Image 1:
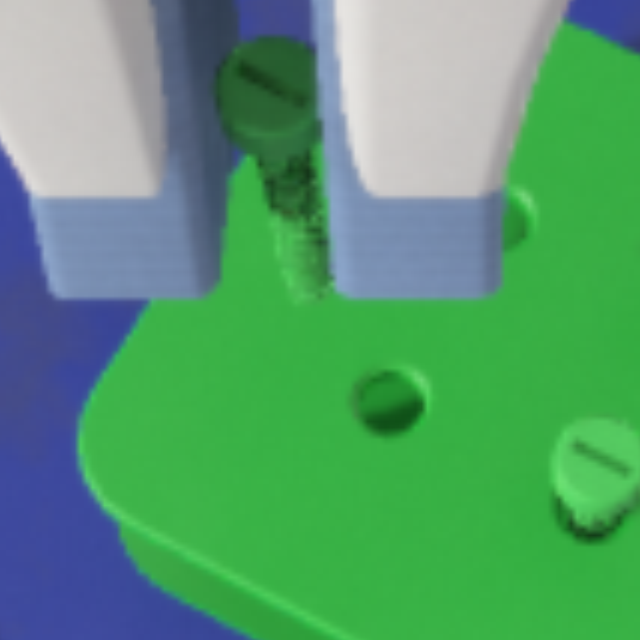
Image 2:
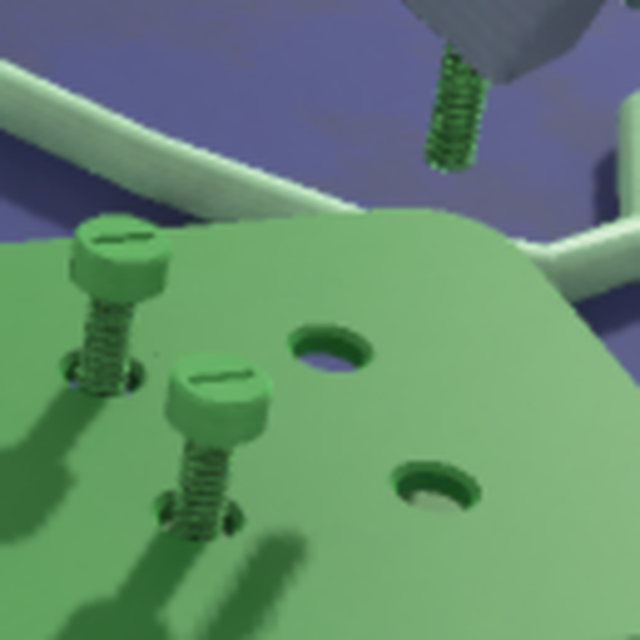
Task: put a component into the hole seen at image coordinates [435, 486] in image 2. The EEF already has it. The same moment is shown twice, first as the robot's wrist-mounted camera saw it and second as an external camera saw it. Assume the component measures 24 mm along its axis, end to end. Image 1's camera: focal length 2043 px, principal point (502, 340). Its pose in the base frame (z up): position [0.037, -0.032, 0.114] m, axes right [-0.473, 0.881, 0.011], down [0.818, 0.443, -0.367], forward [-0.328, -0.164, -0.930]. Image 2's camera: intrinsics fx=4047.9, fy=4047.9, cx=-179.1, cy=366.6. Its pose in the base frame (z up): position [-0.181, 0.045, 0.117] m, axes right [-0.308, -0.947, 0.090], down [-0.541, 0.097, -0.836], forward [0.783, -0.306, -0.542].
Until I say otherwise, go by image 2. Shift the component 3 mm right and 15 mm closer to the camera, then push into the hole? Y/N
Yes. It's already straight, so go ahead.
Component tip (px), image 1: (309, 282)
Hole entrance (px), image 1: (499, 218)
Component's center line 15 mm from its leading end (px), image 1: (288, 170)
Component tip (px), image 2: (447, 160)
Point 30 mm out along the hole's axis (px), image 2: (532, 23)
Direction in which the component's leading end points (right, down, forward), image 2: [-0.09, 0.84, 0.54]
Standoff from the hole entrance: 13 mm
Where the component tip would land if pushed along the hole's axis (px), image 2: (410, 343)
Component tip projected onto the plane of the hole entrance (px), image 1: (324, 359)
